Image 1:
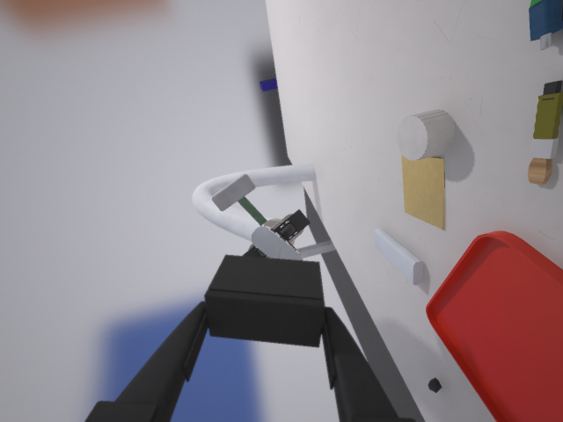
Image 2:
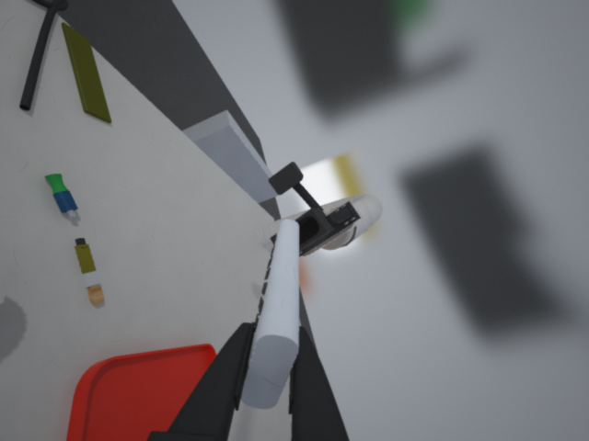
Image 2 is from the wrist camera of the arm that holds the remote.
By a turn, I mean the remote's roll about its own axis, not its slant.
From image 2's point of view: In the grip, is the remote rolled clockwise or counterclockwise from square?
Clockwise
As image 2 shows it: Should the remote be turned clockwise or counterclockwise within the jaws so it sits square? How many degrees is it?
Counterclockwise, 12 degrees
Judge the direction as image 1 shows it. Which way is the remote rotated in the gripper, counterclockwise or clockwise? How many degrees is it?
Counterclockwise, 12 degrees
